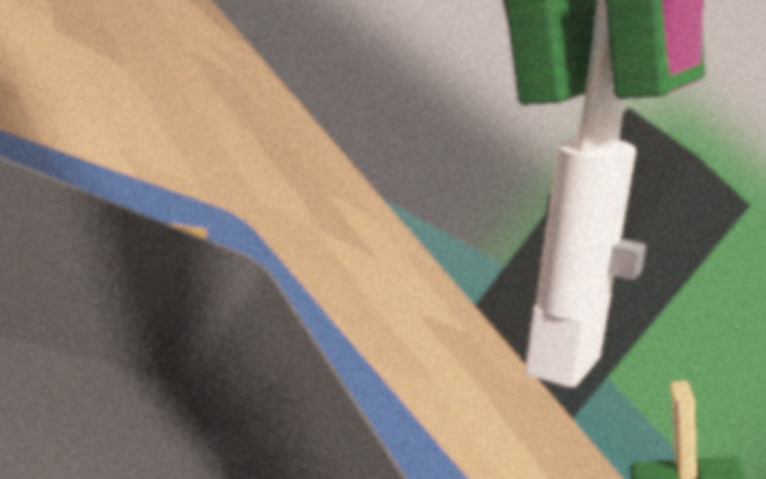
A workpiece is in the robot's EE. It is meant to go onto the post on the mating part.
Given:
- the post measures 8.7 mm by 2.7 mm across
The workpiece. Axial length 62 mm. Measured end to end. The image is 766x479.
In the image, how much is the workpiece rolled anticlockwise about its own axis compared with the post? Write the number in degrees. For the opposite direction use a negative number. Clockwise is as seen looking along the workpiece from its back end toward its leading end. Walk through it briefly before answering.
Across its leading end, its midline runs from (539, 359) to (587, 372)
Matched to the post, that would run from (537, 362) to (588, 369)
So it's rolled about 18° clockwise
Answer: -18
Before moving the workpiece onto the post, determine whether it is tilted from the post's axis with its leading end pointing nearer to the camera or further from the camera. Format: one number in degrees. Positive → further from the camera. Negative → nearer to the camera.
5
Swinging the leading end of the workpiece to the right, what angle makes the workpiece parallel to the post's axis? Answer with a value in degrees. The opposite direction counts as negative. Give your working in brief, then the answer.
Leading end at (562, 365)
30 mm back along its center line: (588, 197)
If it were straight, that would be at (549, 193)
The difference has a component of 39.7 px to the right
At about 6.18 px/mm, that's 39.7 / 6.18 = 6.4 mm
Its back end leans asin(6.4 / 30) = 12° that way, so its leading end points to the left
Answer: 12
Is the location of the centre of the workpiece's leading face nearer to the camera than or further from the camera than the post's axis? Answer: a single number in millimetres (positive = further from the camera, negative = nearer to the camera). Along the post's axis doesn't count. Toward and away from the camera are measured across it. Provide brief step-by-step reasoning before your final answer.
Leading end at (562, 365), post at (682, 391)
Gap along the axis ≈ 3.1 mm
Pushed straight on, it lands at (564, 382)
Its miss has a component of 15.2 px further from the camera
Scale that way ≈ 2.08 px/mm
Offset = 15.2 / 2.08 = 7.3 mm
Answer: 7.3
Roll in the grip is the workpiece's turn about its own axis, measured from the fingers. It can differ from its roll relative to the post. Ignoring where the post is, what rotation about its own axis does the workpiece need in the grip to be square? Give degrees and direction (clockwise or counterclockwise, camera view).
10° clockwise
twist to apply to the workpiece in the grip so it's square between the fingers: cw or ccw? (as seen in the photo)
cw
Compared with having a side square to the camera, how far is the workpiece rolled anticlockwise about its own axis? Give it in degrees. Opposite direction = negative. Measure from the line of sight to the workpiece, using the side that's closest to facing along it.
-15
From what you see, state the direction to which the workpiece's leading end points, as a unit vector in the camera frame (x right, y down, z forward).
[-0.12, 0.91, 0.40]
